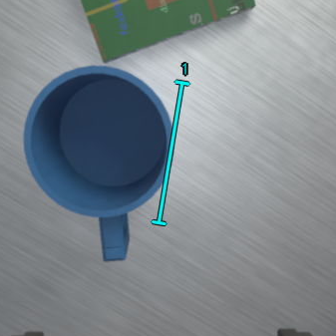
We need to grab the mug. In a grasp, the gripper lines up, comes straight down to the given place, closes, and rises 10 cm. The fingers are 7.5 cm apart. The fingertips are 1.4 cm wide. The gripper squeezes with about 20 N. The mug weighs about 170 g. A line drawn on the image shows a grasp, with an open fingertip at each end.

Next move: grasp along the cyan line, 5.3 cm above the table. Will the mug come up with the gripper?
No
